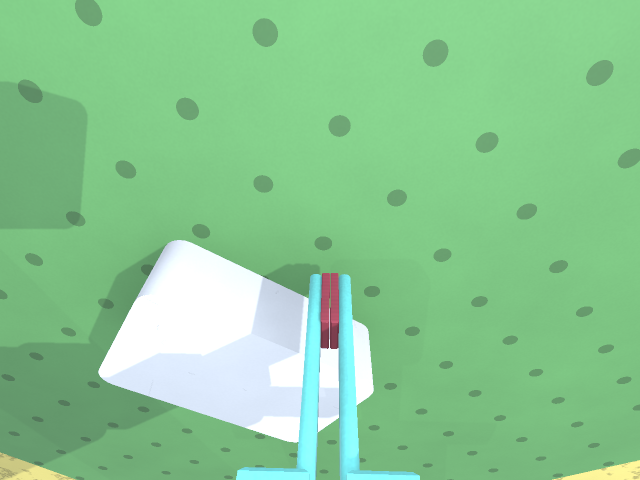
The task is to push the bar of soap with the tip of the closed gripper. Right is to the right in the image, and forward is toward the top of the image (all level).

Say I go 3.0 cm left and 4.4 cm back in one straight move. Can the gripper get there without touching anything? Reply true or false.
false
